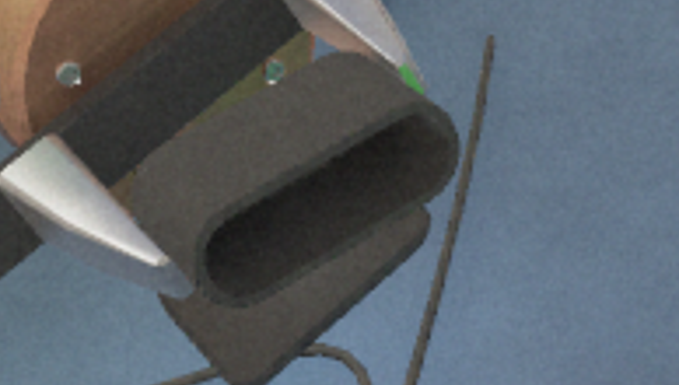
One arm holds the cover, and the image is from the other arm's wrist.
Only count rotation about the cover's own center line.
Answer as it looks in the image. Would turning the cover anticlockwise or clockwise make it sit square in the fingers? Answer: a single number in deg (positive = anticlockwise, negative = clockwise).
12
